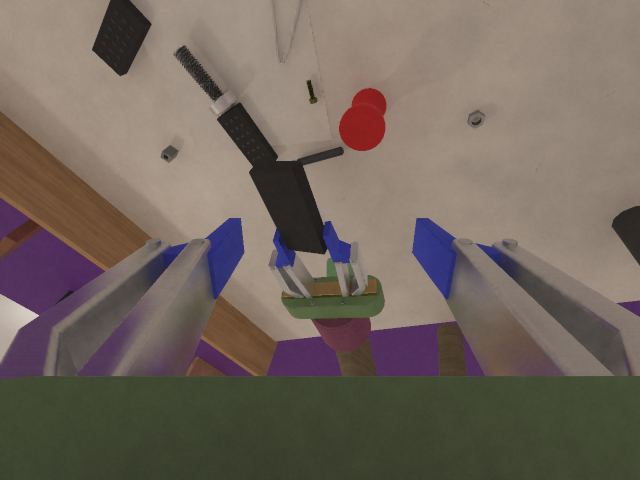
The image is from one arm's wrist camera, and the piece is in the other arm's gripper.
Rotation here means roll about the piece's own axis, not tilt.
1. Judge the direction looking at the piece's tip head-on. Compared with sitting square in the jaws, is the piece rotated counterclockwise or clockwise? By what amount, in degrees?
15° clockwise
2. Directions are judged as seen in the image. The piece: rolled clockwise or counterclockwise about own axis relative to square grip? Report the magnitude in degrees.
15° clockwise
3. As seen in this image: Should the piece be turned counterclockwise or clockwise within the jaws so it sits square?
Counterclockwise
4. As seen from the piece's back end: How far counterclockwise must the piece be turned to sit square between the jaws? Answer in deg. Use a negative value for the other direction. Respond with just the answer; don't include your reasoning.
-15
